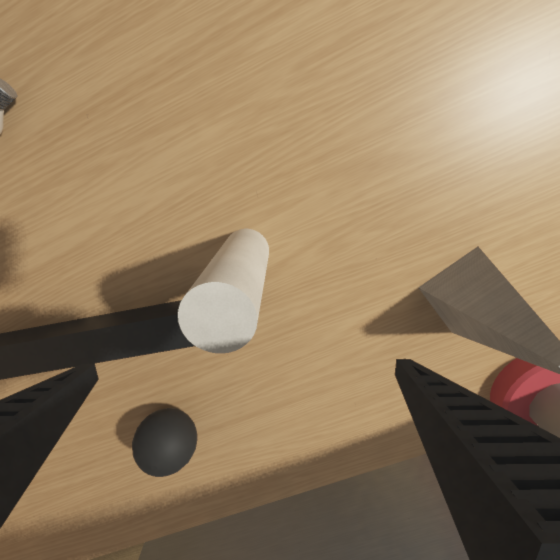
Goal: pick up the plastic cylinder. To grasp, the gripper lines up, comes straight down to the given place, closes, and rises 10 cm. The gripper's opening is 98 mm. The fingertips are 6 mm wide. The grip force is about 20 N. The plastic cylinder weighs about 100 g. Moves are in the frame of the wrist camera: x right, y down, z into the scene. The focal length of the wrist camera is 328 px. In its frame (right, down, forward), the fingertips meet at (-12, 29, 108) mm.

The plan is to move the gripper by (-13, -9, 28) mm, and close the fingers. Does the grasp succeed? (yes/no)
no

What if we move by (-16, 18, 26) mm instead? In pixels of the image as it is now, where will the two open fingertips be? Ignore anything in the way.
(92, 398) and (333, 395)

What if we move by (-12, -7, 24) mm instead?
(100, 338) and (343, 333)
